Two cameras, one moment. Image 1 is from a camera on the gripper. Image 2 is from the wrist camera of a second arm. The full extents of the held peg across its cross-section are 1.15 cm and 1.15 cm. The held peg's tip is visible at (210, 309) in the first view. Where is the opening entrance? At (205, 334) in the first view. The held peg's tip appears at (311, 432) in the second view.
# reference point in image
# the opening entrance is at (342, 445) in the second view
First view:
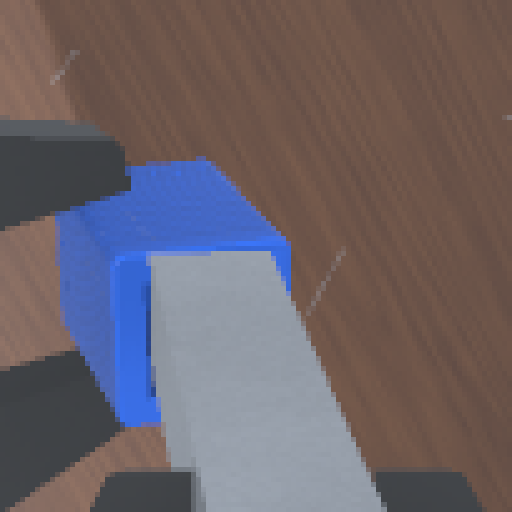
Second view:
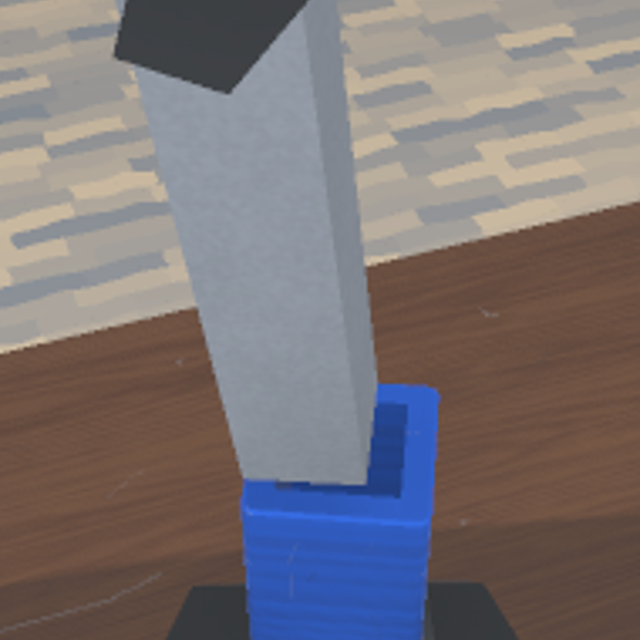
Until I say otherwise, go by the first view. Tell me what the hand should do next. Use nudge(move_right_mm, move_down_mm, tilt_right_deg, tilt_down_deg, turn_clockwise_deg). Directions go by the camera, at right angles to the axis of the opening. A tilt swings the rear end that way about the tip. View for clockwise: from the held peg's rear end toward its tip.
nudge(-0.1, 3.0, 10, 4, -2)
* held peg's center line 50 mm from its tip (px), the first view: (263, 484)
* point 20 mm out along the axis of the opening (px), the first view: (260, 407)
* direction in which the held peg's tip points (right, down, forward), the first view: [-0.07, -0.28, 0.96]
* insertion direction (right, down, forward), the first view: [-0.23, -0.33, 0.91]
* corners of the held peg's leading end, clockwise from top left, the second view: (264, 383), (372, 388), (361, 483), (248, 477)
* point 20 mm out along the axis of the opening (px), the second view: (343, 291)
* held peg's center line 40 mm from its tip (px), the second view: (257, 136)
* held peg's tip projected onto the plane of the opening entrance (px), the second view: (311, 441)
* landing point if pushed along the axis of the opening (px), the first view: (206, 304)
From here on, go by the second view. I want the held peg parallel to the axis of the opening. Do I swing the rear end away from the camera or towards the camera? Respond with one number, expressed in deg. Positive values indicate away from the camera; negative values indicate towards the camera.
9
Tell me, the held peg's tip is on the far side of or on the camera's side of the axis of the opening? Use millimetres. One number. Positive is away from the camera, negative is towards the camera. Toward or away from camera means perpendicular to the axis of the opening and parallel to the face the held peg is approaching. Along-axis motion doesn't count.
0.5
